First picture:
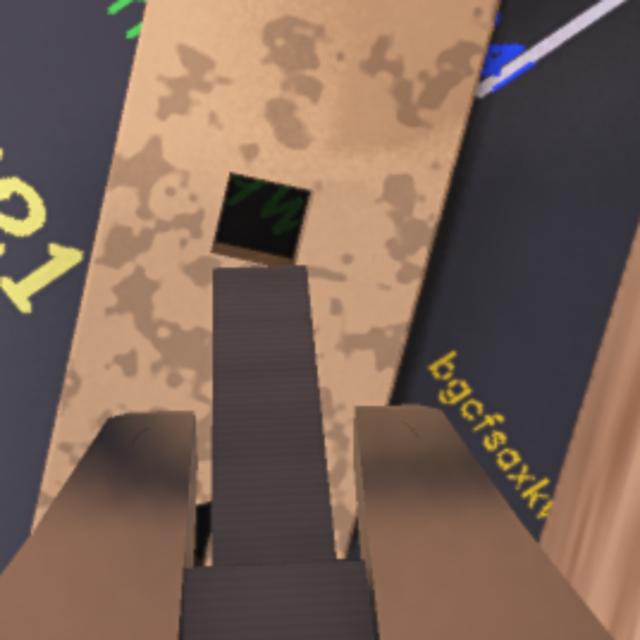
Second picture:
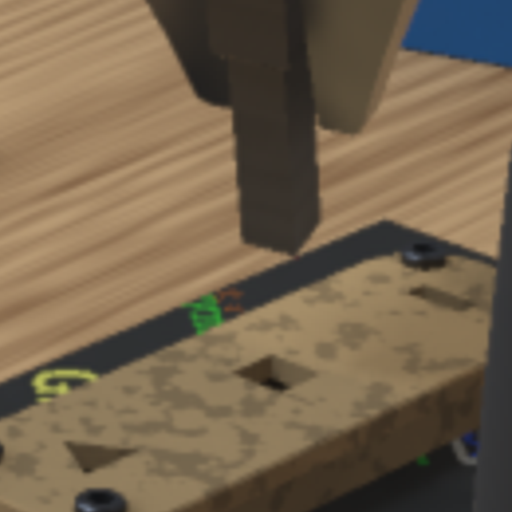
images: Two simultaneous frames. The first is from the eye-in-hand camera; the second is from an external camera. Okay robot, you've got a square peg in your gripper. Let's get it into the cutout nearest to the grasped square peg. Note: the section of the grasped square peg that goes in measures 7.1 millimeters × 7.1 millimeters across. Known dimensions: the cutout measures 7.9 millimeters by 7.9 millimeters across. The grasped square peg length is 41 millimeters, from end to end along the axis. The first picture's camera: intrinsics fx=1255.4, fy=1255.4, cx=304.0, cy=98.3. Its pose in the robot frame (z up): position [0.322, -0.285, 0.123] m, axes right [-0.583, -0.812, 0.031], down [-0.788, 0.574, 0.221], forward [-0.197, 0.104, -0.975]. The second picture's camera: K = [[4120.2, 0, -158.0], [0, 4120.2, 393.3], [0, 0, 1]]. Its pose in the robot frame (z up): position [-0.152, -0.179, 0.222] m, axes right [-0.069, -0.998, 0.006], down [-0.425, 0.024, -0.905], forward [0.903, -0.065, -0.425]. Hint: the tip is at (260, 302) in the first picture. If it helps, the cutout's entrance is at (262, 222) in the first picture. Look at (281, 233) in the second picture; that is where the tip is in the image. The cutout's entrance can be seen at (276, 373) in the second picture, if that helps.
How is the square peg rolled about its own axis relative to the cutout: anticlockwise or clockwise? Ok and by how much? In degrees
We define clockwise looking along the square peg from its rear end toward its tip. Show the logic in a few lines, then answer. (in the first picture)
Across its tip, its midline runs from (214, 304) to (306, 300)
Matched to the cutout, that would run from (215, 295) to (305, 309)
So it's rolled about 14° anticlockwise
Answer: 14 deg anticlockwise

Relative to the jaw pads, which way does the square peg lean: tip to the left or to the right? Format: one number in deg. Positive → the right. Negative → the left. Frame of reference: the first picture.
-2

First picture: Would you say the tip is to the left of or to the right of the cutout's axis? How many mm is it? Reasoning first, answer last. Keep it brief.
Tip at (260, 302), cutout at (262, 222)
Gap along the axis ≈ 18.4 mm
Pushed straight in, it lands at (261, 225)
Its miss has a component of 1.4 px to the left
Scale that way ≈ 11.03 px/mm
Offset = 1.4 / 11.03 = 0.1 mm
Answer: 0.1 mm left

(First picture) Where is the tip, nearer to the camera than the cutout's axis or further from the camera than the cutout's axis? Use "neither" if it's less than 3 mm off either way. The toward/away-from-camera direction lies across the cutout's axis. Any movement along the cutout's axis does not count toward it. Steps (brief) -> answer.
The first picture: tip at (260, 302), cutout at (262, 222)
The second picture: tip at (281, 233), cutout at (276, 373)
Let g be the gap along the axis, d the offset away from the first picture's camera, and s the offset to the right in the first picture
s ≈ -0.1 mm
In the first picture it looks 6.1 mm out along the axis: 0.32 g + 0.95 d = 6.1
In the second picture it looks 16.6 mm out along the axis: 0.91 g - 0.38 d - 0.18 s = 16.6
Solving: g = 18.3 mm, d = 0.2 mm
Answer: neither

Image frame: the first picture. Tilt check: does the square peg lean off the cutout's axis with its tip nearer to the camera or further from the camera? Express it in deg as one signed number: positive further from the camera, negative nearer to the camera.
-17

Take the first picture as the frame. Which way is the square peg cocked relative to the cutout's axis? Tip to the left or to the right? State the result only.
Left
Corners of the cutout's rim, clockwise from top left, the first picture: (229, 171), (315, 191), (294, 271), (210, 253)
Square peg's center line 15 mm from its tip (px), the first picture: (267, 446)
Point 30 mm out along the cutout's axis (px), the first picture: (261, 363)
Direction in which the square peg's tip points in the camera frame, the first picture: [-0.06, -0.50, 0.87]
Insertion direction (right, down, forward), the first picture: [-0.03, -0.22, 0.97]
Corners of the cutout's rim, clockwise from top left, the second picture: (229, 373), (272, 354), (322, 373), (280, 393)
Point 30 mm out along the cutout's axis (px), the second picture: (289, 141)
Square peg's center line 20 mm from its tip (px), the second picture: (272, 98)
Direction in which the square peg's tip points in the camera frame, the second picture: [0.12, 0.75, 0.65]
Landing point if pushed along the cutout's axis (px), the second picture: (273, 374)

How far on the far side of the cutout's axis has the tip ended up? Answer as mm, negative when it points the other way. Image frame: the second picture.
-0.2

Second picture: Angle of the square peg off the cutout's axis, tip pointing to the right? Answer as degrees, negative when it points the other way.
5
